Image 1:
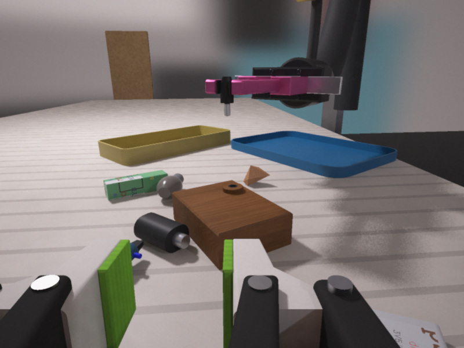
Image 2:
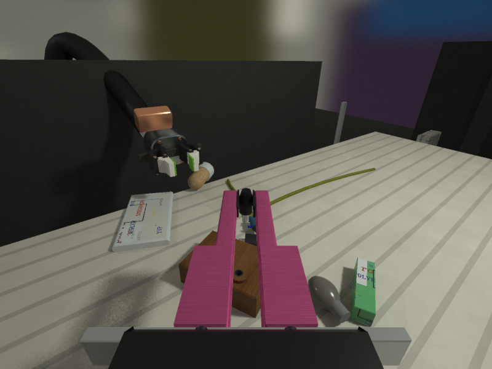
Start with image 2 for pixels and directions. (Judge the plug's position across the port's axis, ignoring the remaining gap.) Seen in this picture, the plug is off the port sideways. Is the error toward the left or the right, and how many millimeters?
Toward the right, 5.3 mm

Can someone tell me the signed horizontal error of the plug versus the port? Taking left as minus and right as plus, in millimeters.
+5.3 mm
